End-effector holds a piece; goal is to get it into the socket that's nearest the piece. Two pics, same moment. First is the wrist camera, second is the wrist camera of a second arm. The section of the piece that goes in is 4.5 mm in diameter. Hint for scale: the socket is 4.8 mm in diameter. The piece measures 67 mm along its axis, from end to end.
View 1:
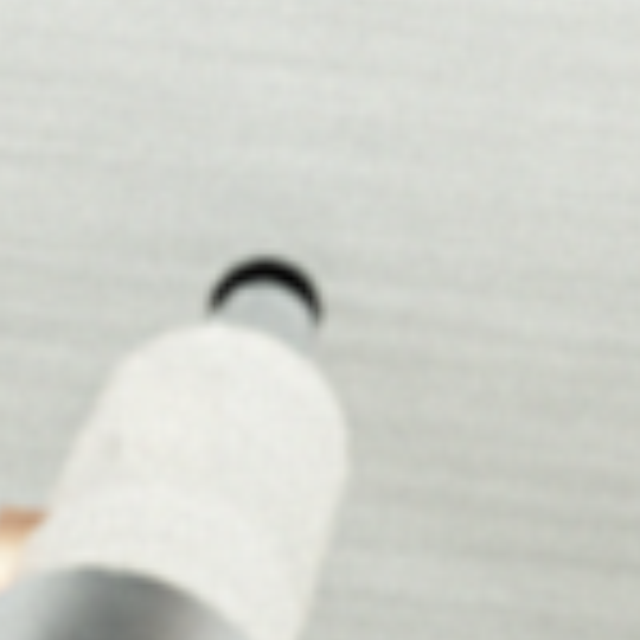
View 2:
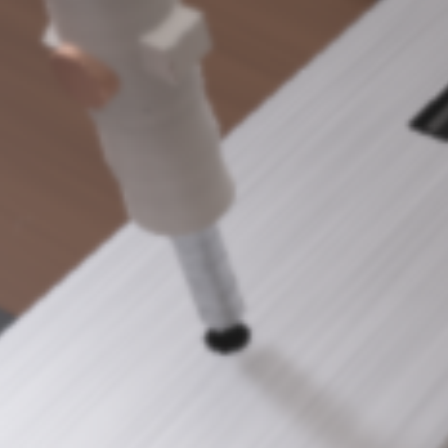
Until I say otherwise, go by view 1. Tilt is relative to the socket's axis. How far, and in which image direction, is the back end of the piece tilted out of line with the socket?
5° to the left
